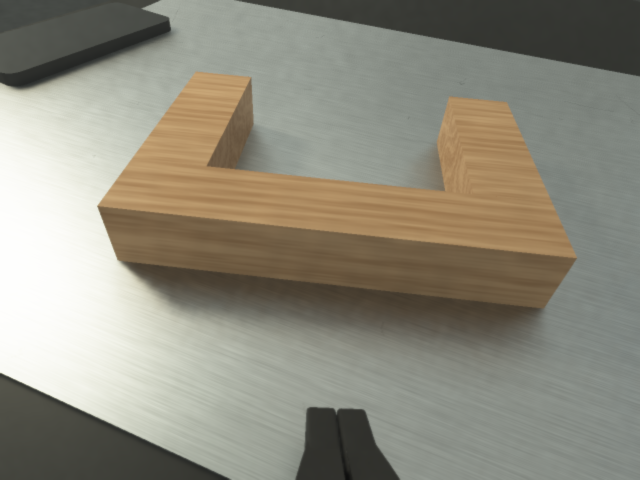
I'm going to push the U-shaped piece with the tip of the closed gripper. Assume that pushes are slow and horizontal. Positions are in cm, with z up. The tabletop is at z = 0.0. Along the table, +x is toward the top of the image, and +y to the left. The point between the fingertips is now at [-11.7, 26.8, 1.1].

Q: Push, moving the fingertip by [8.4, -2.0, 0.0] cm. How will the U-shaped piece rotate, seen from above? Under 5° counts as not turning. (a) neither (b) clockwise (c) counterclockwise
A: c

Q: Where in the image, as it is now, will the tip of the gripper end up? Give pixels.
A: [378, 221]

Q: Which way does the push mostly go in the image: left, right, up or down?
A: up

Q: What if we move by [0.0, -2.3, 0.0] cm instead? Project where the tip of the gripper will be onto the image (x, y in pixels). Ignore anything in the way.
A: [419, 428]

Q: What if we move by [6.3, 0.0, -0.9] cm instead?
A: [329, 273]
